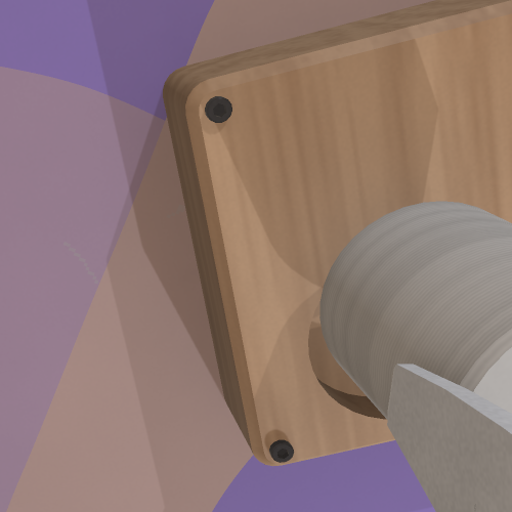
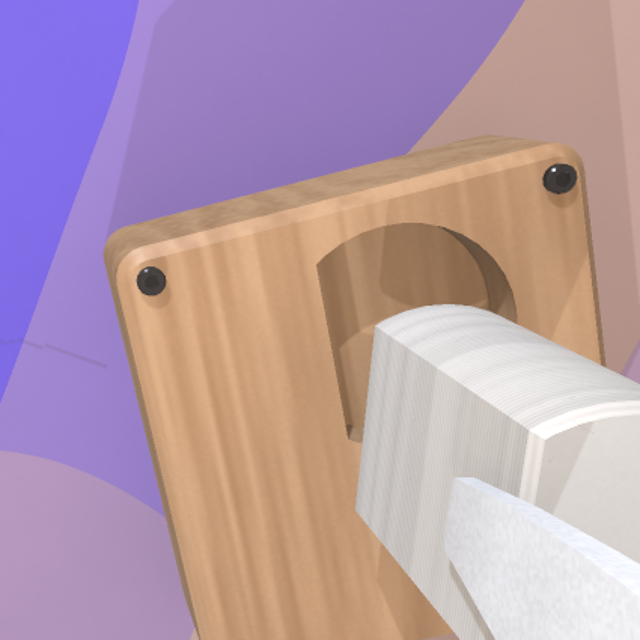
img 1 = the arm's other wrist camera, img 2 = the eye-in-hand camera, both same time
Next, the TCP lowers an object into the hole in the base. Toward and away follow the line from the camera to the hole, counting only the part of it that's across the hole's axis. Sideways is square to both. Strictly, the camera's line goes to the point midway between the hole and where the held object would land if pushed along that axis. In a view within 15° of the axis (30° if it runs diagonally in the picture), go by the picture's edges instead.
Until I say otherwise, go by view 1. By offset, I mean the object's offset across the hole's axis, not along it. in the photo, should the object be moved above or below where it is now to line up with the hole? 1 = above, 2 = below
2
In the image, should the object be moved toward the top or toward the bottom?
Bottom
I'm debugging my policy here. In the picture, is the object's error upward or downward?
Upward
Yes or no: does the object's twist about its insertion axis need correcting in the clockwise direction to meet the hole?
No
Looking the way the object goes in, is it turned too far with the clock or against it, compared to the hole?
With it
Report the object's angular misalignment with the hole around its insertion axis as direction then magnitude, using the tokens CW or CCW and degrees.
CW 14.8
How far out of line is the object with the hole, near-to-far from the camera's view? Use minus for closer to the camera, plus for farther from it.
-9.1 mm
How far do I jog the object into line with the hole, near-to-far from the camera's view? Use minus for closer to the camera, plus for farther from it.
+9.1 mm
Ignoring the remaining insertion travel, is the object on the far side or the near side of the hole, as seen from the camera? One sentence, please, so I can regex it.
It is on the near side.
